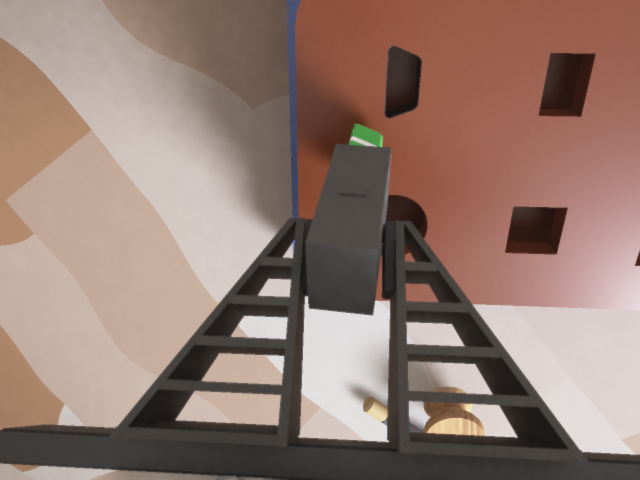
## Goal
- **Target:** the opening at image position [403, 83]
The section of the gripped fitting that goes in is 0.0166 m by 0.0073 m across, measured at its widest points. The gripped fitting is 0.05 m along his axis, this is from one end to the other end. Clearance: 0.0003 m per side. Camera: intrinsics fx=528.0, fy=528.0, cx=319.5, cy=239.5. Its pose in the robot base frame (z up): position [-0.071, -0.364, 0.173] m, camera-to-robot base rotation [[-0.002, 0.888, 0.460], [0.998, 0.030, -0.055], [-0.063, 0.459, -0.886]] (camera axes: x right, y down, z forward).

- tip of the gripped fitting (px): [367, 152]
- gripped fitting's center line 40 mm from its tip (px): [347, 248]
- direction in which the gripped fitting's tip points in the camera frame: [0.17, -0.61, 0.77]
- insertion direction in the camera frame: [0.06, -0.46, 0.89]
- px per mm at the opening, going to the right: 4.0
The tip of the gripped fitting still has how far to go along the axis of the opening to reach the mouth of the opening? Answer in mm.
Unclear from nearly end-on: roughly 0 to 14 mm. A look from the side would settle it.
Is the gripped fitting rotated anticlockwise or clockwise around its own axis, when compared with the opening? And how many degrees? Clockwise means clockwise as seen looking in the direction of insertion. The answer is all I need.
0 degrees
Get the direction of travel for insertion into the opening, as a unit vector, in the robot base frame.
[0.00, 0.00, -1.00]
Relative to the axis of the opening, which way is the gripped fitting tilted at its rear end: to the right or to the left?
left
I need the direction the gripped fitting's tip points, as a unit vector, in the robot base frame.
[-0.19, 0.11, -0.98]
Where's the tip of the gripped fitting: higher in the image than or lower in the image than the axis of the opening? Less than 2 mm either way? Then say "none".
lower
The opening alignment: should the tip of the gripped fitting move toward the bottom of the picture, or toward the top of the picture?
up
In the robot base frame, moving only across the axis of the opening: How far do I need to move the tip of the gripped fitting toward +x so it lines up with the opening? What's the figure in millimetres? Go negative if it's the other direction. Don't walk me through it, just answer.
-17.3
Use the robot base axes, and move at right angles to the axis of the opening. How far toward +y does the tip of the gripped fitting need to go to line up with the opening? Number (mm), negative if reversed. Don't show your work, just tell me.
8.1
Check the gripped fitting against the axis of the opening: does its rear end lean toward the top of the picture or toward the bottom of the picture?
down
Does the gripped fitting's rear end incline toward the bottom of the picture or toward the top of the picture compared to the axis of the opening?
down
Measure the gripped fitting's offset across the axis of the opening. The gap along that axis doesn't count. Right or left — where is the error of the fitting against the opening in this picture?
Left
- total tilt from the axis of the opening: 13 degrees
